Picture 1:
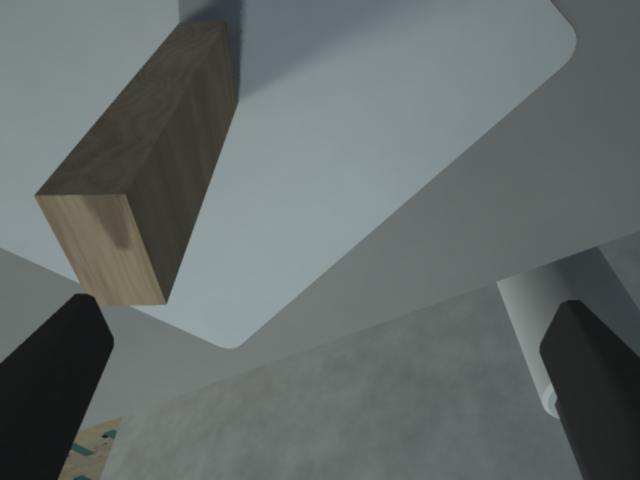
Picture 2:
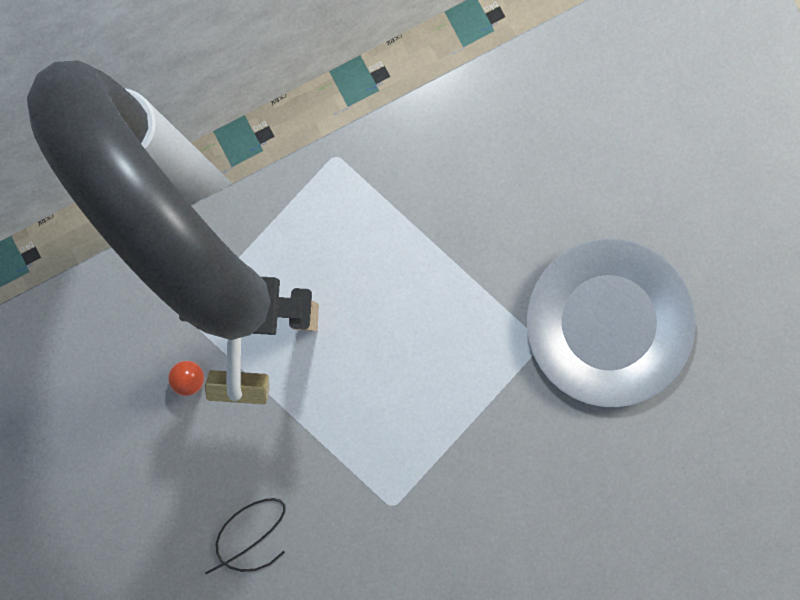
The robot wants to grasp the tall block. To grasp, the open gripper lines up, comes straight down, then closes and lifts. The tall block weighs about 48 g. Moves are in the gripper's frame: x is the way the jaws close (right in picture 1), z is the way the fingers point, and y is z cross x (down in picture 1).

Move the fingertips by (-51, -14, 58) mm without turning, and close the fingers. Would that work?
Yes.
